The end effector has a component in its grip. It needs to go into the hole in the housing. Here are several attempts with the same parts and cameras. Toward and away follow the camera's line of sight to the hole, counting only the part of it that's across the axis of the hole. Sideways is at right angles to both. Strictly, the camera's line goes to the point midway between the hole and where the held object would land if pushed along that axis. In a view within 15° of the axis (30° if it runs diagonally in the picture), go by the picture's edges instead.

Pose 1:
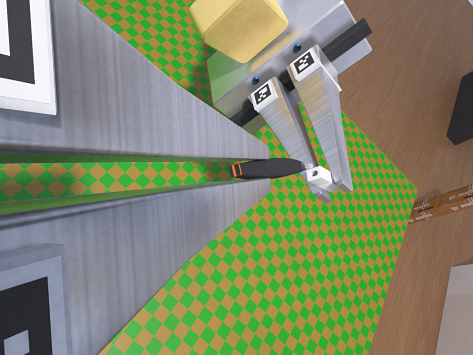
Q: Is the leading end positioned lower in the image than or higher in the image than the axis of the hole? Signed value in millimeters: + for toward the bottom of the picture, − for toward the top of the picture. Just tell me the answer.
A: -2
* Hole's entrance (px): (313, 173)

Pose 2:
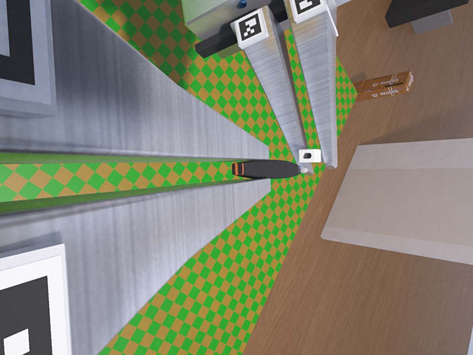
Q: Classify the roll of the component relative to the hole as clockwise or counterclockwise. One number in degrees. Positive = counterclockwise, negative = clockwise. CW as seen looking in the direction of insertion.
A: 2
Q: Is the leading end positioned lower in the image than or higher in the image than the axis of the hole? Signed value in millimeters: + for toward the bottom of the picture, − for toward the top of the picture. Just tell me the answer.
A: 7
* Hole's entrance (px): (306, 155)

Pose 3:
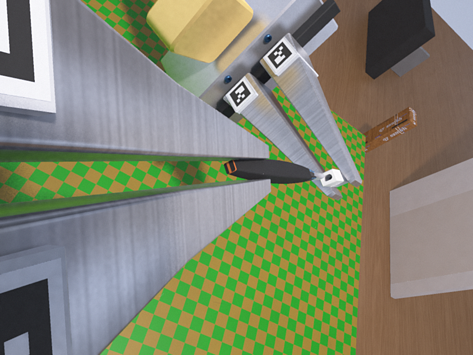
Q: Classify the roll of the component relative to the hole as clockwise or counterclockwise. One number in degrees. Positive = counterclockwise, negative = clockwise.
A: 0
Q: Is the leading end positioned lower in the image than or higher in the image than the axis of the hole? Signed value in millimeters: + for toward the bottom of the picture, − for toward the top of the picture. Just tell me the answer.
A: 0
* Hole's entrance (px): (327, 177)

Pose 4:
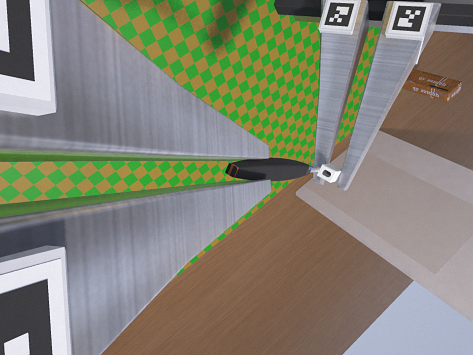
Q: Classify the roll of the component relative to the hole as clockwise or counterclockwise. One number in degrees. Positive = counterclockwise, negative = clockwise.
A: 2
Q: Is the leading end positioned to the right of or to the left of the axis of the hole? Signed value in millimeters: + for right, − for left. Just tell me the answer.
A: -3
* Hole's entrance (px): (326, 173)

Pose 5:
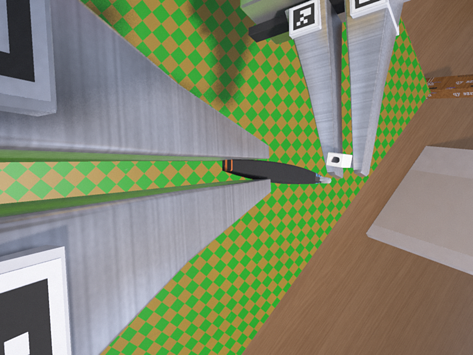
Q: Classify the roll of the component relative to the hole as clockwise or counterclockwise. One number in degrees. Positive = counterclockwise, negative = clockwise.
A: 12
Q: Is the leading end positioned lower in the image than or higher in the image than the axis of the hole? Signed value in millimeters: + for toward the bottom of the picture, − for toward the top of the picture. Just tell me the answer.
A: 9
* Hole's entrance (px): (334, 159)

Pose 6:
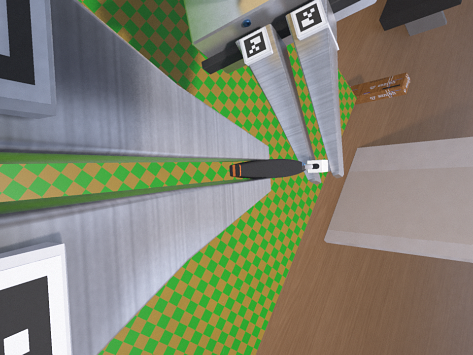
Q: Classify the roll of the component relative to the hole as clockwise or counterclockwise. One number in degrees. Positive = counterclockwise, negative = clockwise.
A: 0
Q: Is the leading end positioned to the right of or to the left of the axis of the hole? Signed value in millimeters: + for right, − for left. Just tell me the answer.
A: 0
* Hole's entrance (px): (314, 166)
